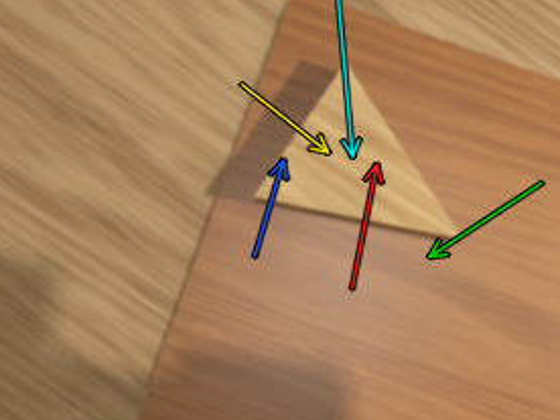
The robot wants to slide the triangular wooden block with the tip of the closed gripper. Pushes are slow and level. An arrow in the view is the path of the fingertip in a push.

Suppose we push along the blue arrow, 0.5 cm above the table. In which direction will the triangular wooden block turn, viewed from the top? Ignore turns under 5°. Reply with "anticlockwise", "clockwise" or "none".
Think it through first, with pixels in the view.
The push goes from [254, 256] to [283, 160].
In the view, it goes mostly up.
The center of mass is at [353, 169].
The push's line passes left of the center of mass.
Pushing up, left of the center of mass, turns it clockwise.
Answer: clockwise
